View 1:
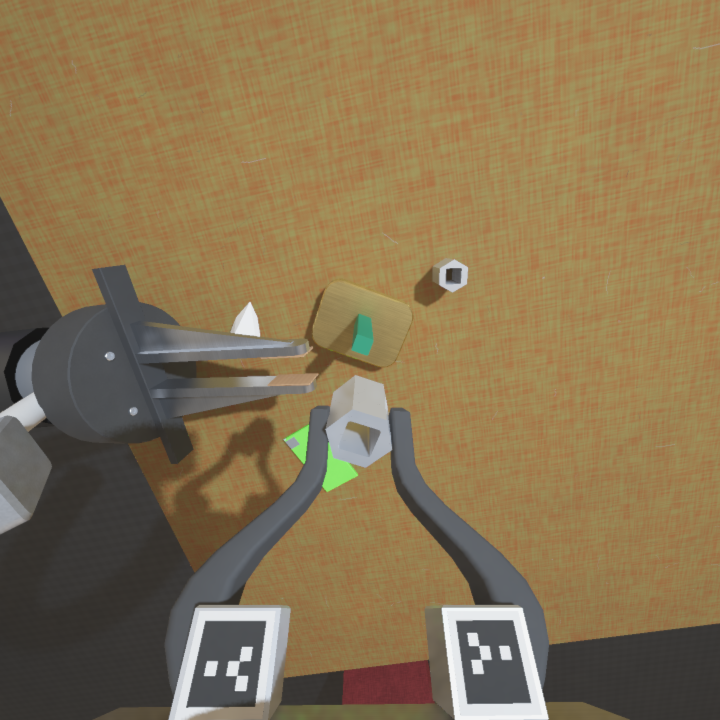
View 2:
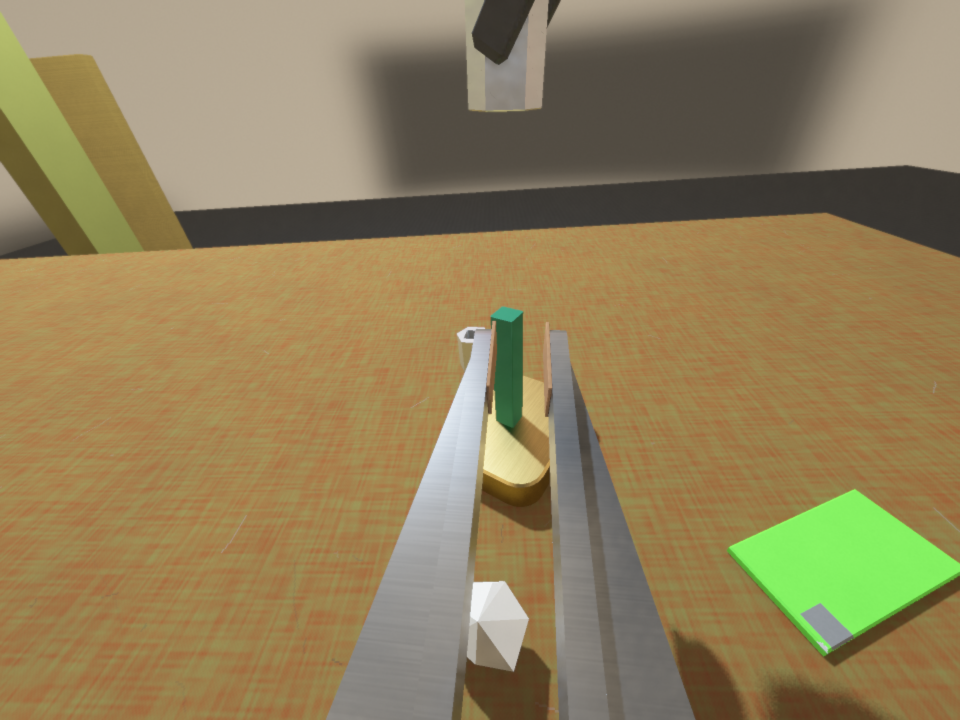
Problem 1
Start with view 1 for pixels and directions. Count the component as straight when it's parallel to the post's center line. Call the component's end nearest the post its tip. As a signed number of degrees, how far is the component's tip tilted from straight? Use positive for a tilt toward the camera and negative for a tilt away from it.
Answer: +2.6°
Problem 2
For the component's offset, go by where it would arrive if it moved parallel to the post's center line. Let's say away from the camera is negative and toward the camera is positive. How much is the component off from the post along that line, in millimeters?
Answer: -0.9 mm
